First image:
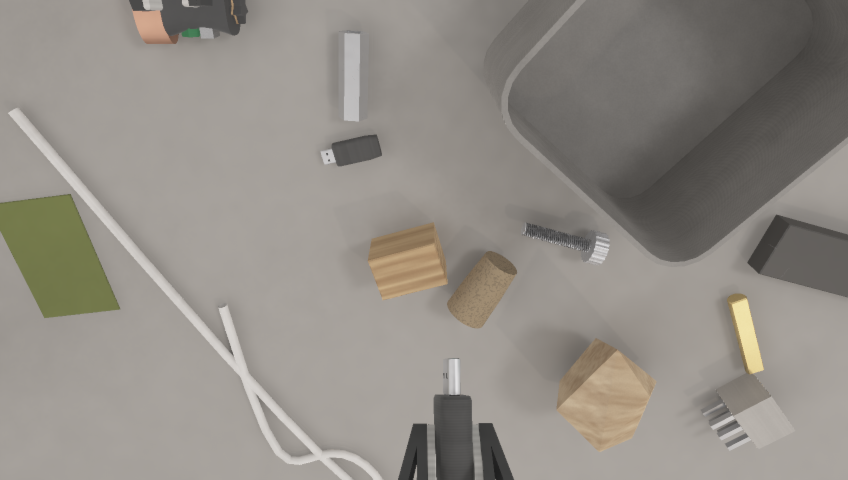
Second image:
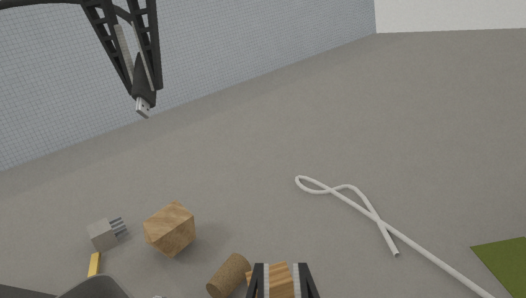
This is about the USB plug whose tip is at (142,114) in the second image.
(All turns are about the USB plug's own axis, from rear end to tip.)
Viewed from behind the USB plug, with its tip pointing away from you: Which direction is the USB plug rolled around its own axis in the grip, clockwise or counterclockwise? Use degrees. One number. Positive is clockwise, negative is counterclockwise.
6.9
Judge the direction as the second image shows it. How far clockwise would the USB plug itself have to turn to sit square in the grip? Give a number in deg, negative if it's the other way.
6.9
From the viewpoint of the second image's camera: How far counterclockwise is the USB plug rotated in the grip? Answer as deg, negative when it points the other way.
6.9
